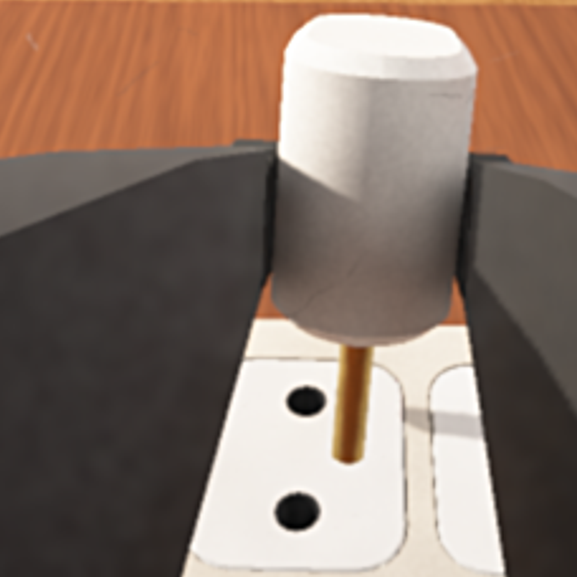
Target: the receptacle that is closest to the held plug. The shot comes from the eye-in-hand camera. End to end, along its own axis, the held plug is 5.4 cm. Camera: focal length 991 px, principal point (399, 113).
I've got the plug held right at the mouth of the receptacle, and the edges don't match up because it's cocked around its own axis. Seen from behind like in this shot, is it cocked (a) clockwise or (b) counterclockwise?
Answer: a

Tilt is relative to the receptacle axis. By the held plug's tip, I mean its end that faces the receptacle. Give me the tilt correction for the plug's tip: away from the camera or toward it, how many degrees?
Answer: Away from the camera, 18°

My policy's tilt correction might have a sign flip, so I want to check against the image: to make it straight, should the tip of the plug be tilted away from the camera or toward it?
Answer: The tip should be tilted away from the camera.

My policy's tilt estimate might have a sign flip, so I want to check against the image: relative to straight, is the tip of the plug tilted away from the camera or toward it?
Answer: The tip is tilted toward the camera.

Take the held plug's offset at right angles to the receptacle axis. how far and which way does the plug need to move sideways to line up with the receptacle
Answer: 6.4 mm left

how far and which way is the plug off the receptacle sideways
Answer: 6.4 mm right

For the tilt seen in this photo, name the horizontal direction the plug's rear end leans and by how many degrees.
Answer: Right, 2°
